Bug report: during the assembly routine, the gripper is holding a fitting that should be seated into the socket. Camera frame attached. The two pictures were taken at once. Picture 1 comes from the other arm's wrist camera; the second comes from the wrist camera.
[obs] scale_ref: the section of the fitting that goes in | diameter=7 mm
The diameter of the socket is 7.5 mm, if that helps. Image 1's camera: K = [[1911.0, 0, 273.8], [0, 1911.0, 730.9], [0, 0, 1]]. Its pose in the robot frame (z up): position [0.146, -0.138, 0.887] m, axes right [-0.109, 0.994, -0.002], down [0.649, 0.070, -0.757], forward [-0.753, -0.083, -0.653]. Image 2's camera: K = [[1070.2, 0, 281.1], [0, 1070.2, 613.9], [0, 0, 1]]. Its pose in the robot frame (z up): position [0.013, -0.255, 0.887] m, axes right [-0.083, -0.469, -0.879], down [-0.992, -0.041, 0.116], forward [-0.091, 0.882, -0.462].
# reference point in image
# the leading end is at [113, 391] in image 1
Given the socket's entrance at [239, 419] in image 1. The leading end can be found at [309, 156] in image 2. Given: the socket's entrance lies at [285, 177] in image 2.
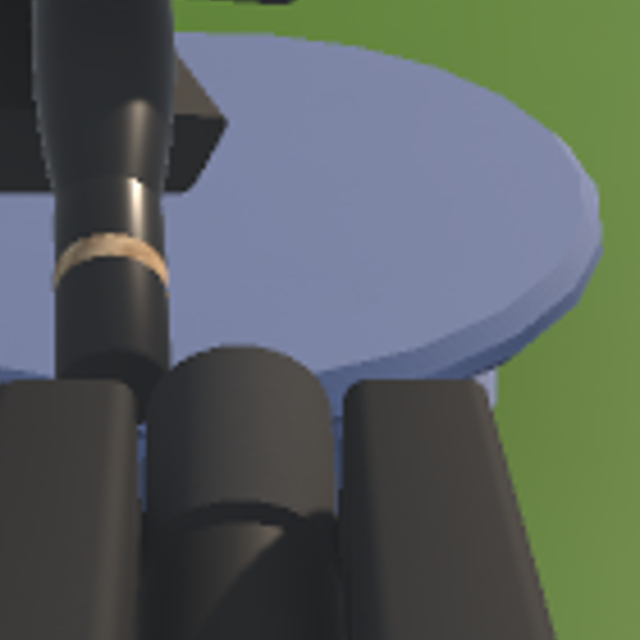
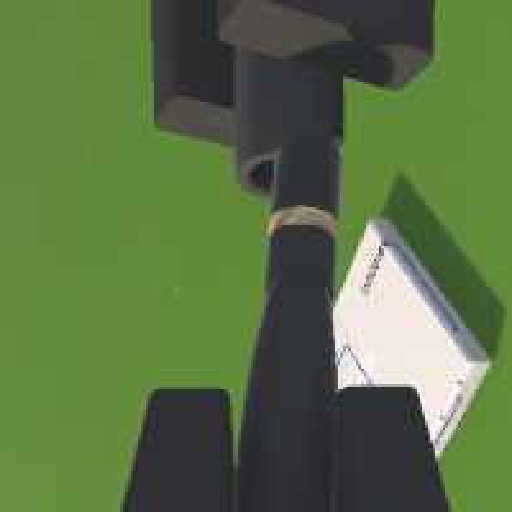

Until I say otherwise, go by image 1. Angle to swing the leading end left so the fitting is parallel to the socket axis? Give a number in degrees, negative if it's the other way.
3
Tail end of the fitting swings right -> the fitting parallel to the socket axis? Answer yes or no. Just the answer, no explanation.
yes
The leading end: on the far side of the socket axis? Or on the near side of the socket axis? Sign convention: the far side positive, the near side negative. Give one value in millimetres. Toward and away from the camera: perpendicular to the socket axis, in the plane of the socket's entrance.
-0.6
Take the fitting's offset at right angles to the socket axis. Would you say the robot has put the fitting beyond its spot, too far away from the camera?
No
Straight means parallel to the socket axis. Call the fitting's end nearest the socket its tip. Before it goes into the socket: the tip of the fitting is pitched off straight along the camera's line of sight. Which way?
Away from the lens
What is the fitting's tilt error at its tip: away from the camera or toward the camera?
The tip is off by 7° away from the camera.
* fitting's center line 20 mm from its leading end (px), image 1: [107, 166]
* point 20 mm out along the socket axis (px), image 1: [237, 221]
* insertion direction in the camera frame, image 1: [0.02, 0.76, -0.65]
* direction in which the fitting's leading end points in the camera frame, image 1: [0.07, 0.83, -0.56]
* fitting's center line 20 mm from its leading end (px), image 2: [295, 338]
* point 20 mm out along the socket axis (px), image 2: [287, 356]
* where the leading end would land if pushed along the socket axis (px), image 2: [308, 143]
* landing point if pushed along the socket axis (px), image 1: [112, 406]
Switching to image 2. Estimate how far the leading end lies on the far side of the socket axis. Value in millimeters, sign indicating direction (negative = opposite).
-7.0
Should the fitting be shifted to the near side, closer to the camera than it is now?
No
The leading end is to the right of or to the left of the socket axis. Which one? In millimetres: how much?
2.6 mm right
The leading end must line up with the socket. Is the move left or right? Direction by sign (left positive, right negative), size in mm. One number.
2.6
